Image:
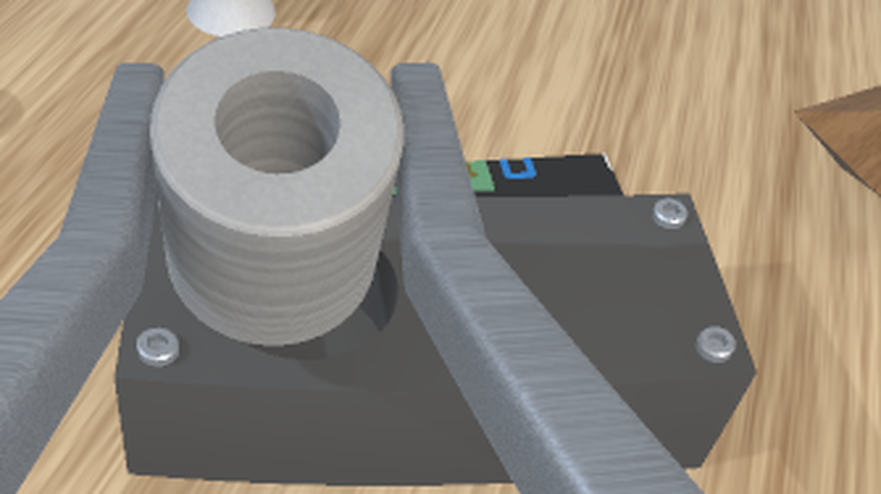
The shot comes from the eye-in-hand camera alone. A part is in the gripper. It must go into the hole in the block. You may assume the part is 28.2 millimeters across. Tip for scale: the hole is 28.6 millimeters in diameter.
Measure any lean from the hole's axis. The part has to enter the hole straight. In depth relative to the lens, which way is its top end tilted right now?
Toward the lens
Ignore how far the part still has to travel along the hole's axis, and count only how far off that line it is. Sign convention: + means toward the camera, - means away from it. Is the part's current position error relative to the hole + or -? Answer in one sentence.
The error is +.
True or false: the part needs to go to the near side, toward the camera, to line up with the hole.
False
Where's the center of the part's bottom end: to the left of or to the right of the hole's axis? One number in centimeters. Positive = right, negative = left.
-0.5
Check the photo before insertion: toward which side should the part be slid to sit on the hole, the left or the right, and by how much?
The right, 5 mm
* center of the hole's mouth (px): (302, 284)
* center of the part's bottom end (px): (271, 250)
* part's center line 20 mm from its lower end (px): (274, 174)
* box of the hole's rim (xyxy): [207, 217, 398, 359]
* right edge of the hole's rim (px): (398, 289)
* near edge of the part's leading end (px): (263, 344)
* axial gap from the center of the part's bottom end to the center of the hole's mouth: 1.6 cm
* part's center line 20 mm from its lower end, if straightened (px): (276, 142)
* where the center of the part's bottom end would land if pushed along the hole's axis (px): (267, 321)
